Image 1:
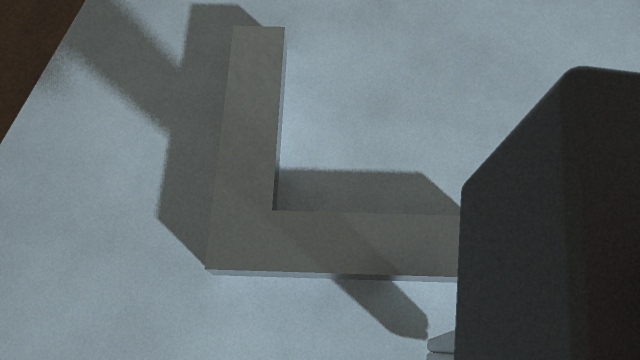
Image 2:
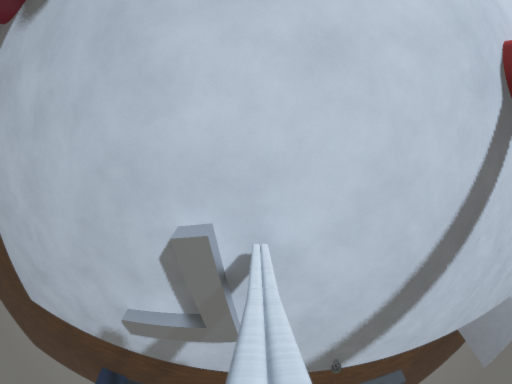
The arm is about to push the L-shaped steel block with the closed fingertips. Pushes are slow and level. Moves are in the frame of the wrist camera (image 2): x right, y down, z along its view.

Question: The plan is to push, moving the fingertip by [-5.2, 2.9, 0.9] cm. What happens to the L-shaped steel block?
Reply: It slides, and turns counterclockwise by about 15° (seen from above).
